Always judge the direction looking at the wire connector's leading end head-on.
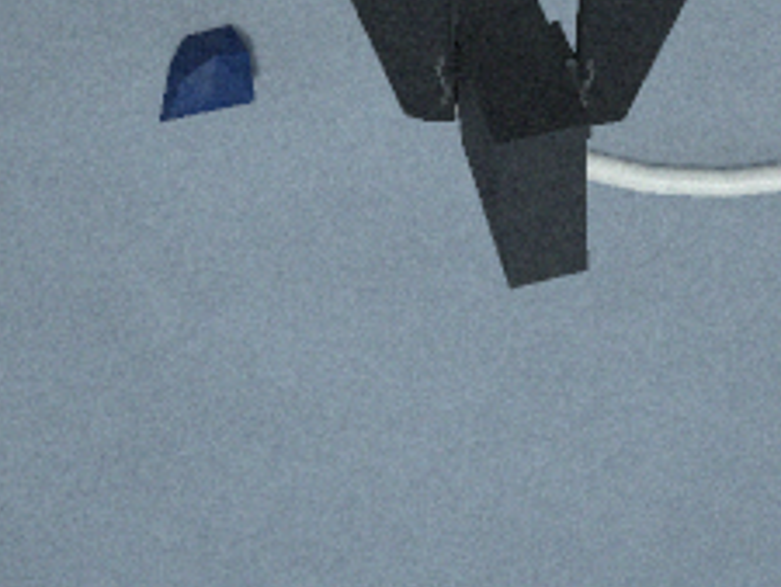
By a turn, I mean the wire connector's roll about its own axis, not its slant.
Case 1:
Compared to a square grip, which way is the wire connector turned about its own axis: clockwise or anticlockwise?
clockwise
